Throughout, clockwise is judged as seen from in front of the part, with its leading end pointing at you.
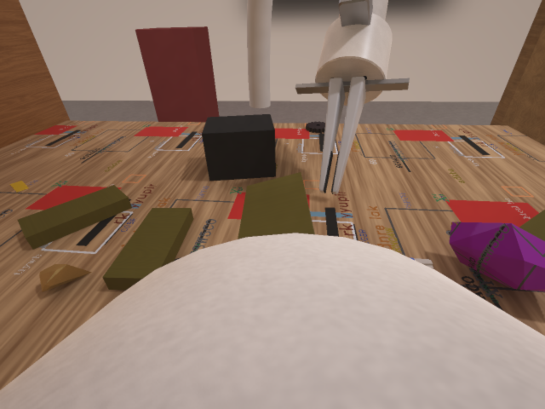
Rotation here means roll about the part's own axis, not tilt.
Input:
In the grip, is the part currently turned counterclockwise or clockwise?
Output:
clockwise
